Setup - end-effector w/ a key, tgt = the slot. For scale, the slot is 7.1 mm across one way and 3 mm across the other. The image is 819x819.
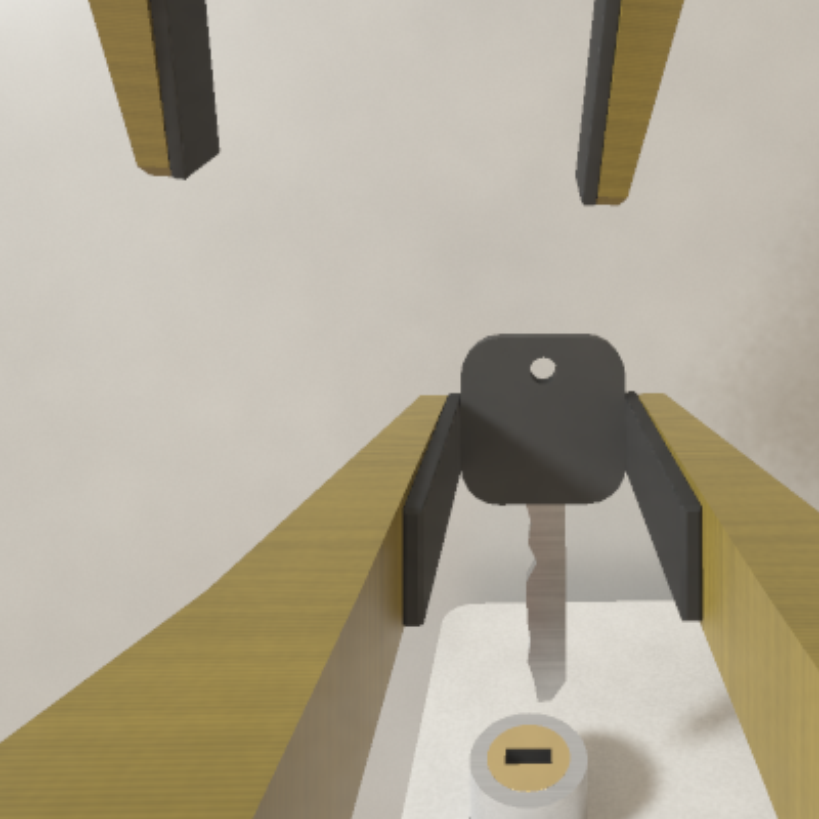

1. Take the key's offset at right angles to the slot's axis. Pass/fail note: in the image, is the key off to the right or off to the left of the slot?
Off to the right
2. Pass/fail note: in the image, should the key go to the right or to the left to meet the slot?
To the left
